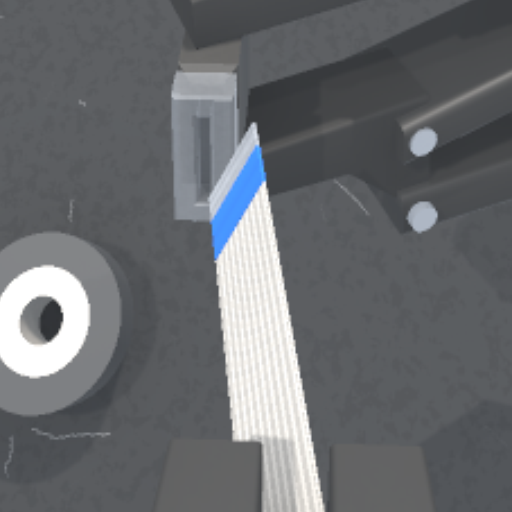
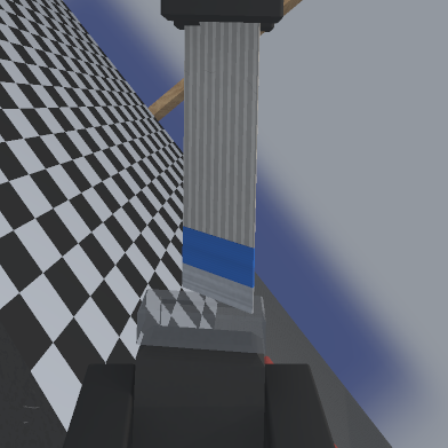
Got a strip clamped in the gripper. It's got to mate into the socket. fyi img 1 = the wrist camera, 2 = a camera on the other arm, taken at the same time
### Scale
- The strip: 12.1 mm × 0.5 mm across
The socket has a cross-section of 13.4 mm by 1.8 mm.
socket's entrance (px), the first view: (203, 161)
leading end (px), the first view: (231, 161)
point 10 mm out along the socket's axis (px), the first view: (193, 221)
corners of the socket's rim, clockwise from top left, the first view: (195, 117), (209, 118), (211, 204), (197, 203)
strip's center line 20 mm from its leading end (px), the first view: (250, 294)
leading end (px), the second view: (216, 299)
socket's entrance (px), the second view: (202, 302)
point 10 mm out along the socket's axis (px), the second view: (204, 237)
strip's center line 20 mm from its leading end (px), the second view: (218, 171)
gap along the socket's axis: 2 mm
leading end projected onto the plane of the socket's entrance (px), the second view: (216, 315)
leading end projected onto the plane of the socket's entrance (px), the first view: (233, 148)
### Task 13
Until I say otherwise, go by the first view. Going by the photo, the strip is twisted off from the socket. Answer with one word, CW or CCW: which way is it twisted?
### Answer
CW
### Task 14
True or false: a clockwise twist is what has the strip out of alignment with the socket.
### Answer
True
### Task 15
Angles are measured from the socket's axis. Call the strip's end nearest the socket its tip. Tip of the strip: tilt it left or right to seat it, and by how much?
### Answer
Right by 10°
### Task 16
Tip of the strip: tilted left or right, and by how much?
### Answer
Left by 10°
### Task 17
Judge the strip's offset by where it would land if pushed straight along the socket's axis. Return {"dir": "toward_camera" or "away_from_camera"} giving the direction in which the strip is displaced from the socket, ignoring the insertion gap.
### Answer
{"dir": "toward_camera"}
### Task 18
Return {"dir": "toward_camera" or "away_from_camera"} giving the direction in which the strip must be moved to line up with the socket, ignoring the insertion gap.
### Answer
{"dir": "away_from_camera"}
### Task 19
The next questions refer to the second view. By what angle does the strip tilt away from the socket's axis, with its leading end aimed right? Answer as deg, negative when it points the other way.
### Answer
1
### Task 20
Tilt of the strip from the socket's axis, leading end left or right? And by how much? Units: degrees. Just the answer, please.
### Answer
1° right
